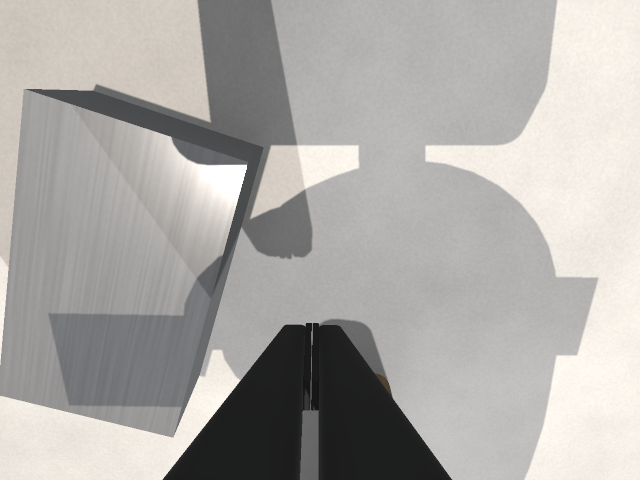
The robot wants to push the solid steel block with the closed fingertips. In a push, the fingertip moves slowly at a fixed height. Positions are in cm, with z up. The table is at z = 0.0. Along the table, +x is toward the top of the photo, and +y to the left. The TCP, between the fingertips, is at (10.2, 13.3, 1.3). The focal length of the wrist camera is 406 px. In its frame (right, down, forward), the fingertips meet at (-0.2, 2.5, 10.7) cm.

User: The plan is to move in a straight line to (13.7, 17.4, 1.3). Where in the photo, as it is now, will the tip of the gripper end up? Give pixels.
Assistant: (139, 209)

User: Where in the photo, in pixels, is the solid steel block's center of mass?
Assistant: (134, 268)

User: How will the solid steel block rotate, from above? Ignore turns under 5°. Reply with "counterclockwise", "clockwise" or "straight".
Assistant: counterclockwise
